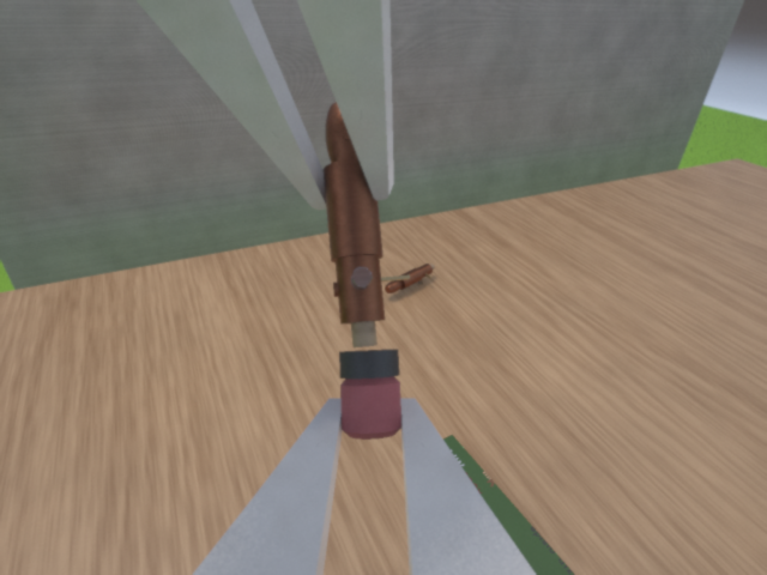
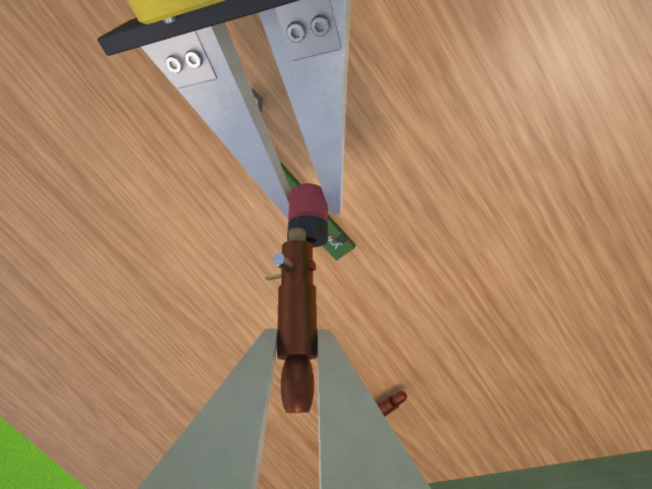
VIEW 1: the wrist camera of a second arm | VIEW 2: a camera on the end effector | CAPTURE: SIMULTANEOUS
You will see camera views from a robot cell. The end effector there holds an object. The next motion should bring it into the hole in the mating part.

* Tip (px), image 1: (365, 346)
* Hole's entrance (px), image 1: (368, 350)
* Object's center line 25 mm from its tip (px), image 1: (356, 254)
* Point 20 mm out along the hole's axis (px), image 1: (366, 282)
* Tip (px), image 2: (297, 231)
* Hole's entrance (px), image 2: (307, 240)
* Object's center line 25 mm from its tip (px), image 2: (297, 291)
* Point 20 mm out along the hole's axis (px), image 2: (306, 285)
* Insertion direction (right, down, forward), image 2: [0.01, -0.93, 0.37]
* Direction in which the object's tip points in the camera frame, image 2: [-0.03, -0.91, 0.41]
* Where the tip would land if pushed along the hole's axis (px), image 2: (297, 228)
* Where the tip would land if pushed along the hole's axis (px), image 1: (365, 351)

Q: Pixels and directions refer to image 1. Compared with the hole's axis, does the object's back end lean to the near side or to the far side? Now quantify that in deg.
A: 1 degree to the near side

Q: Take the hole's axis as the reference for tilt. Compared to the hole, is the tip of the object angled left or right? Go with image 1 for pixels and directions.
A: Right.

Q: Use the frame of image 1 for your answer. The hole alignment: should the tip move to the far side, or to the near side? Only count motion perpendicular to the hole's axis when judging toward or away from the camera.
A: Far side

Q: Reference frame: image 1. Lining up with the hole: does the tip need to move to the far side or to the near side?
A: Far side

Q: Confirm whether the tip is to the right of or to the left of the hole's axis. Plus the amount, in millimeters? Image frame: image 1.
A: 1.0 mm left

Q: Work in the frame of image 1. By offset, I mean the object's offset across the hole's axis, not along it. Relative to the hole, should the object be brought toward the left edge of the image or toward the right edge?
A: It should be brought toward the right edge.

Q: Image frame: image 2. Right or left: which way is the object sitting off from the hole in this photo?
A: left
